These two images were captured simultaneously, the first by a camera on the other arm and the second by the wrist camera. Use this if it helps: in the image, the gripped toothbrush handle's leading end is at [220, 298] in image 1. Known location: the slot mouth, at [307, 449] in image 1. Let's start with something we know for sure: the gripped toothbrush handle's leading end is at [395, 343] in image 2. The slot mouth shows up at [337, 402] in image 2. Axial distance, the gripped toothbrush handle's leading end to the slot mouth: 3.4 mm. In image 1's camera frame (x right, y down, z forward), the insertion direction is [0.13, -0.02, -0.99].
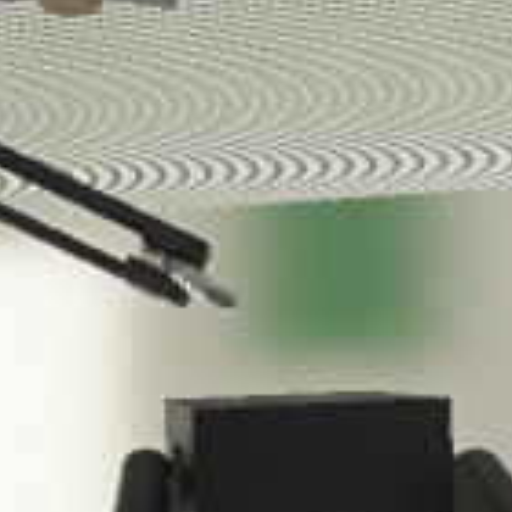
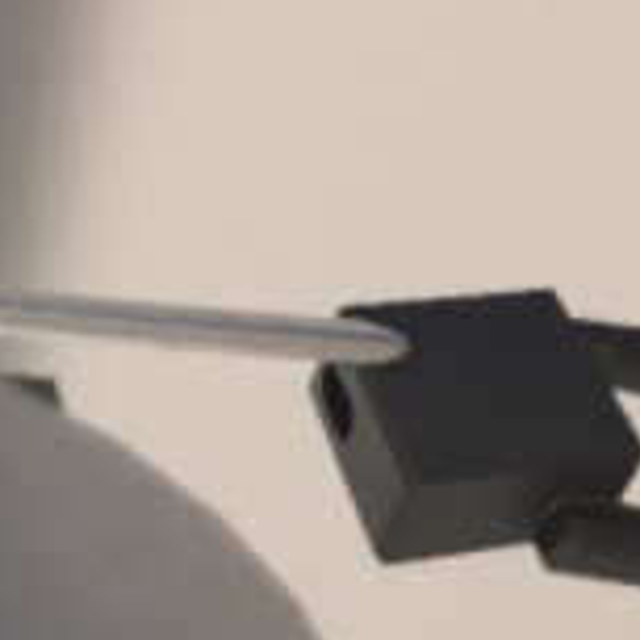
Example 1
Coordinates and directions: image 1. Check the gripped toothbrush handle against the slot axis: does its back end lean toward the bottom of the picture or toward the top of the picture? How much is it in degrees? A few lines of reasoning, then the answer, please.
Leading end at [220, 298]
50 mm back along its center line: [186, 274]
If it were straight, that would be at [184, 315]
The difference has a component of 40.4 px toward the top of the picture
At about 4.7 px/mm, that's 40.4 / 4.7 = 8.6 mm
Its back end leans asin(8.6 / 50) = 10° that way, so its leading end points toward the bottom of the picture
=> Up, 10°
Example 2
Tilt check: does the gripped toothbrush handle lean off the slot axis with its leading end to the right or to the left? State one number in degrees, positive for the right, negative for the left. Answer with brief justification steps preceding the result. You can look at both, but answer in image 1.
Leading end at [220, 298]
50 mm back along its center line: [186, 274]
If it were straight, that would be at [184, 315]
The difference has a component of 1.8 px to the right
At about 4.68 px/mm, that's 1.8 / 4.68 = 0.4 mm
Its back end leans asin(0.4 / 50) = 0° that way
=> 0
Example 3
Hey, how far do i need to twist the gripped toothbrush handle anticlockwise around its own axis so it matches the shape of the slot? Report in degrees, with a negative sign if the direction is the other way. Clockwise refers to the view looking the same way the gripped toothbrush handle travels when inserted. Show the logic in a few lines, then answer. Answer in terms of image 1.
Across its leading end, its midline runs from [217, 305] to [223, 292]
Matched to the slot, that would run from [220, 305] to [220, 292]
So it's rolled about 28° anticlockwise
=> -28
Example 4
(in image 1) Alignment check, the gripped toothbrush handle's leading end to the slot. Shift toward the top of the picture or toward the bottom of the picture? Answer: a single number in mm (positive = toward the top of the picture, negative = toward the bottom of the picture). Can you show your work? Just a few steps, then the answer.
Leading end at [220, 298], slot at [307, 449]
Gap along the axis ≈ 3.4 mm
Pushed straight in, it lands at [223, 297]
Its miss has a component of 151.8 px toward the top of the picture
Scale that way ≈ 6.28 px/mm
Offset = 151.8 / 6.28 = 24.2 mm
=> -24.2
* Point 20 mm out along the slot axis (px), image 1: [280, 440]
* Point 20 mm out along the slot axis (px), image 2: [199, 413]
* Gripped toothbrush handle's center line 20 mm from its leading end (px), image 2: [249, 333]
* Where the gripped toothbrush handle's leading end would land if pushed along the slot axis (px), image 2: [421, 341]
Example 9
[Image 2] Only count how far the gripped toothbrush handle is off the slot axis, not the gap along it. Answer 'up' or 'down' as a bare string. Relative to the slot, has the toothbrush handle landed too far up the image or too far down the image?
up
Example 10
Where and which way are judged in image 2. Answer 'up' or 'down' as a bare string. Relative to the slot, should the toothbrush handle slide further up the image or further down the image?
down
